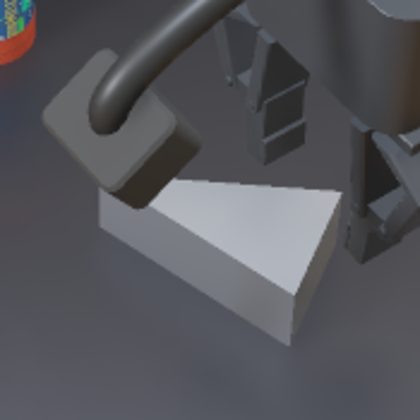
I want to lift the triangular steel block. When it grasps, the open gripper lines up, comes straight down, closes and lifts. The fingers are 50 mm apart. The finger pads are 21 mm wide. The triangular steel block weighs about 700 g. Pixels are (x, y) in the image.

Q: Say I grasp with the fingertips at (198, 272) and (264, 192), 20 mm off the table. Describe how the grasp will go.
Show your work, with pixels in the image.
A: Way in: clear.
The fingers overlap it by 13 mm from their tips.
Width at the pads: 40 mm
Once gripped, the pads press on it about 15° from head-on.
Weight: about 700 g
Center of mass: (242, 245), 6 mm horizontally from the middle of where it's gripped
The pads can hold that.
Answer: It's held firmly, and lifts cleanly.
